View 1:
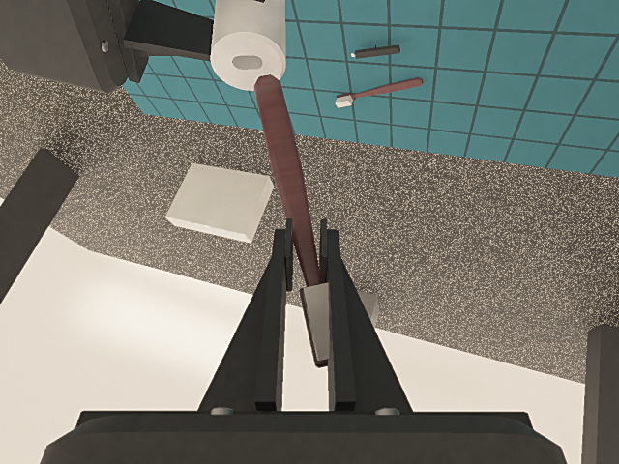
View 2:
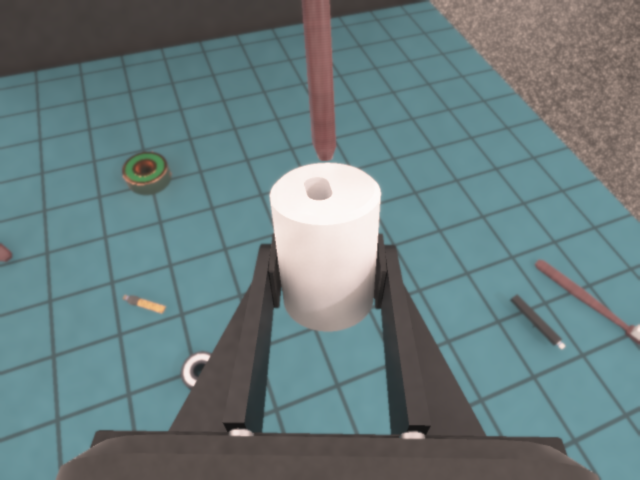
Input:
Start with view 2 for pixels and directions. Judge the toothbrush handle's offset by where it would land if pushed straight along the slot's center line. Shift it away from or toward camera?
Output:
Toward
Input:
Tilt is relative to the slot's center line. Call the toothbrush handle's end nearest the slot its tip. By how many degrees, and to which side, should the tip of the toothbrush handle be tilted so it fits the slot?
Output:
1.5° to the left
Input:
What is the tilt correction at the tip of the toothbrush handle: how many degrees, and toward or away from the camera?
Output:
10.7° away from the camera
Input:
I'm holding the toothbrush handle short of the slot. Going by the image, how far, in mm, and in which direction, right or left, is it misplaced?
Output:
2.3 mm, right
